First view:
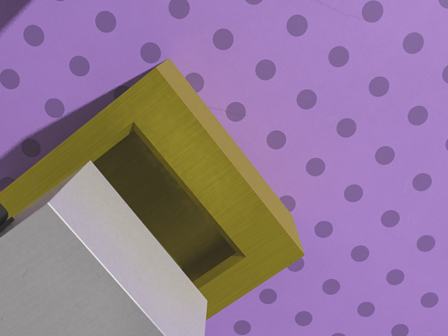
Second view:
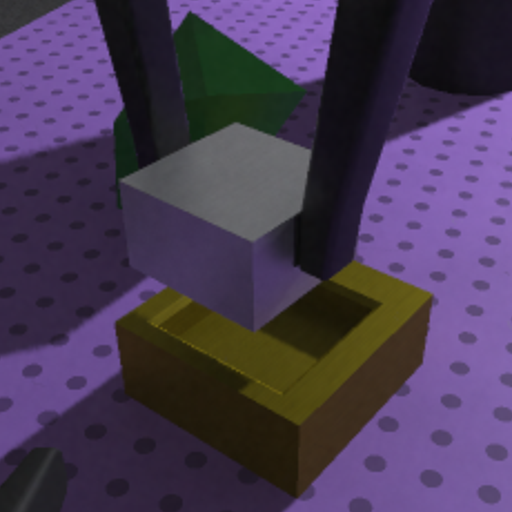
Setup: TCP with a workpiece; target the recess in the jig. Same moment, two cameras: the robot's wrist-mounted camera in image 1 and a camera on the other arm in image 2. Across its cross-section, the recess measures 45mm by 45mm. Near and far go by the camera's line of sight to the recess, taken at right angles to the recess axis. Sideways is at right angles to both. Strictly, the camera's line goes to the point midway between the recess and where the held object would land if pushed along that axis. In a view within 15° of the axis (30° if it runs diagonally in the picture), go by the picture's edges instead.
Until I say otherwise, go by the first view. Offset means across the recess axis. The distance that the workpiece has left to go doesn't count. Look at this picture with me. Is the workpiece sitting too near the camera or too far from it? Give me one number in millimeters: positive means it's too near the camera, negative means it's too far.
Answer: -4 mm
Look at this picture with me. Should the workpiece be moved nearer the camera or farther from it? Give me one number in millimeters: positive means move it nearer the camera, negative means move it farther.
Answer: +4 mm
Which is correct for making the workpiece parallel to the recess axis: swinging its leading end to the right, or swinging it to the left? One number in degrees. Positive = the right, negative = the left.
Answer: 0
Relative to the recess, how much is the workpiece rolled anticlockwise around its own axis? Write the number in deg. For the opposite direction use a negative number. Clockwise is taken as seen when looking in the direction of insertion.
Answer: -2
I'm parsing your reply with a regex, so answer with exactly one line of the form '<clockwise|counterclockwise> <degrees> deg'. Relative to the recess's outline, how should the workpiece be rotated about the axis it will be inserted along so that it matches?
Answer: counterclockwise 2 deg
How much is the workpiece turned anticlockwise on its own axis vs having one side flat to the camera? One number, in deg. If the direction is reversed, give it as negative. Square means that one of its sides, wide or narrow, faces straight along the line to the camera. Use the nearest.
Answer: -23
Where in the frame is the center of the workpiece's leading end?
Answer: (80, 281)
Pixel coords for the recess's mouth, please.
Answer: (123, 241)
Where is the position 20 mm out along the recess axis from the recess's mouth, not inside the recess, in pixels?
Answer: (106, 278)
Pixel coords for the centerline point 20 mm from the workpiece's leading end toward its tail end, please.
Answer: (51, 333)
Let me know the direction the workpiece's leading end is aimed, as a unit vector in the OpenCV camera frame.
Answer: [0.01, -0.29, 0.96]
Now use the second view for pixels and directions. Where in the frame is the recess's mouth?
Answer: (267, 312)
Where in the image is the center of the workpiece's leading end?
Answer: (245, 260)
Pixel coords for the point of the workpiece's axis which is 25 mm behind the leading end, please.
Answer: (243, 179)
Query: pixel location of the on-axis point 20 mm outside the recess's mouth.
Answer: (267, 255)
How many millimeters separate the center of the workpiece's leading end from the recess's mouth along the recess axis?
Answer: 20 mm
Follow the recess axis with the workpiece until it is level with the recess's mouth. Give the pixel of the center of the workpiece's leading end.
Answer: (246, 317)
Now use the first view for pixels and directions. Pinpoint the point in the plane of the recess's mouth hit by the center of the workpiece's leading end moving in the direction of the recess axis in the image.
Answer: (101, 244)
